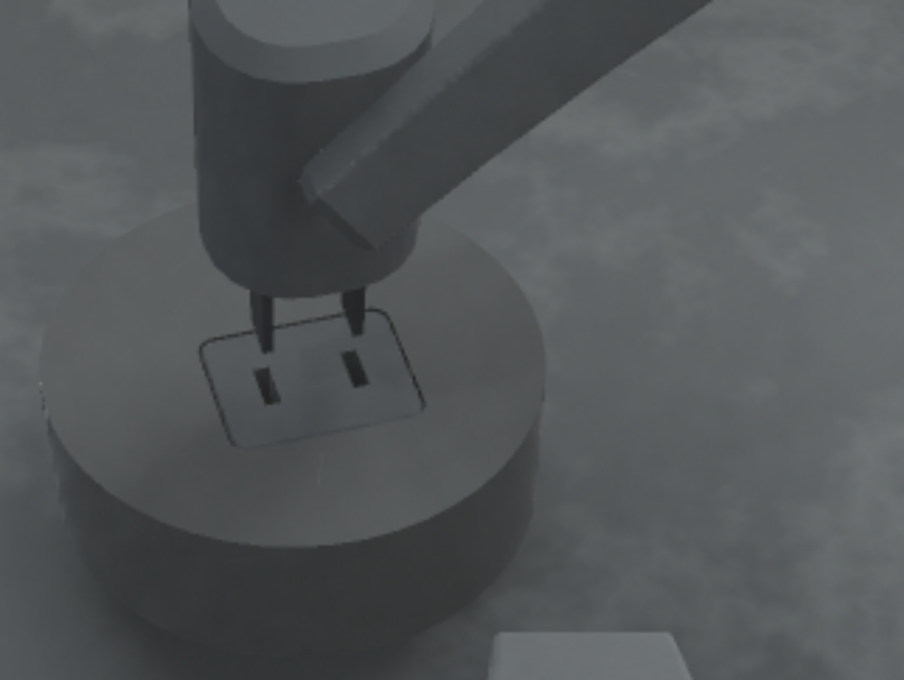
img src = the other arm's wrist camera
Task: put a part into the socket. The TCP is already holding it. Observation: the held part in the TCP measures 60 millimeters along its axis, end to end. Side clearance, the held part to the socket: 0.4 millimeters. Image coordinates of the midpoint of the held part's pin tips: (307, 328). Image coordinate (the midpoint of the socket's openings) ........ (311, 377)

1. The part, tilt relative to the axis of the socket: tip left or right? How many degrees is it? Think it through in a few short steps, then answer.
Tip at (307, 328)
50 mm back along its center line: (311, 51)
If it were straight, that would be at (296, 17)
The difference has a component of 13.6 px right
At about 8.44 px/mm, that's 13.6 / 8.44 = 1.6 mm
Its rear end leans asin(1.6 / 50) = 2° that way, so its tip points left
=> 2 degrees left
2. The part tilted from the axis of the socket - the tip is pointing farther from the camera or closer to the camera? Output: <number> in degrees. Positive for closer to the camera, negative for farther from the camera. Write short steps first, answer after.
If it were straight, the part would be seen about 47° from end-on
It's seen about 40° from end-on
Its rear end leans 47 - 40 = 7° closer to the camera, so its tip points farther from the camera
=> -7
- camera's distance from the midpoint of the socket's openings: 34.0 cm
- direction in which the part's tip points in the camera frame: [-0.08, 0.47, 0.88]
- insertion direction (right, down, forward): [-0.04, 0.57, 0.82]
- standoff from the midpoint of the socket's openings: 9.4 mm
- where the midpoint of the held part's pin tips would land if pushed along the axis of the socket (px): (308, 378)
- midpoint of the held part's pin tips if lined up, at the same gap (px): (309, 327)
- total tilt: 7 degrees
